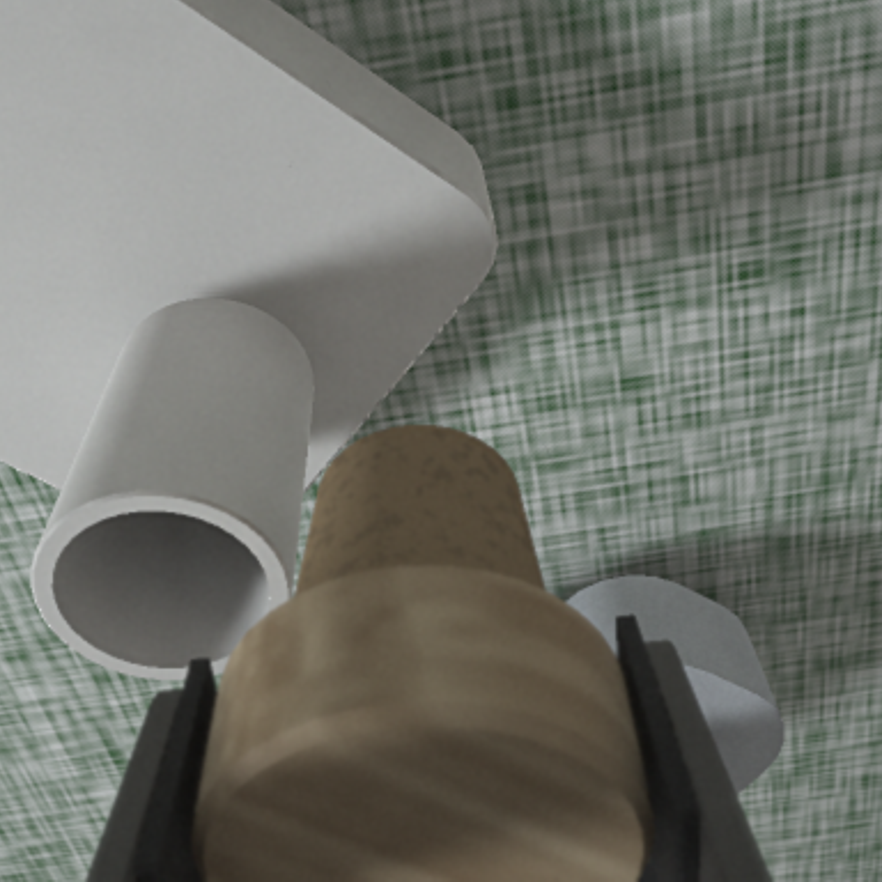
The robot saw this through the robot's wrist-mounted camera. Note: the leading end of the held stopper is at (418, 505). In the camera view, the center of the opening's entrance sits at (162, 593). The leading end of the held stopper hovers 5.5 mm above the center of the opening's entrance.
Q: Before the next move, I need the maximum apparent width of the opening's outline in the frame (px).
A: 219 px

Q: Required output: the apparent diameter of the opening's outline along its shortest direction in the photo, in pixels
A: 156 px

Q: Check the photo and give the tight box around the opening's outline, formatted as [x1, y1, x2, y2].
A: [52, 511, 269, 668]

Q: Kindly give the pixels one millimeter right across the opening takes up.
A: 9.1

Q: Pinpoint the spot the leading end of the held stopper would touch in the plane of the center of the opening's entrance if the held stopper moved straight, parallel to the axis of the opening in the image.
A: (417, 472)

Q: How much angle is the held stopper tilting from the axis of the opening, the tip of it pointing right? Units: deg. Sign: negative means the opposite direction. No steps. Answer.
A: 1

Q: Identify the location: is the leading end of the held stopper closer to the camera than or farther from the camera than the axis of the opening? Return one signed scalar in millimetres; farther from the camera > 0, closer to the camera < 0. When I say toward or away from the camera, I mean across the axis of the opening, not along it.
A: -20.8

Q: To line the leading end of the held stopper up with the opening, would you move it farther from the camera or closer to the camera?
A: Farther

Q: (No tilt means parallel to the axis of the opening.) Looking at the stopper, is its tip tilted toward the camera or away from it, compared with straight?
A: toward

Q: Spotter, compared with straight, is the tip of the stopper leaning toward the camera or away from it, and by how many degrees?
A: Toward the camera, 2°
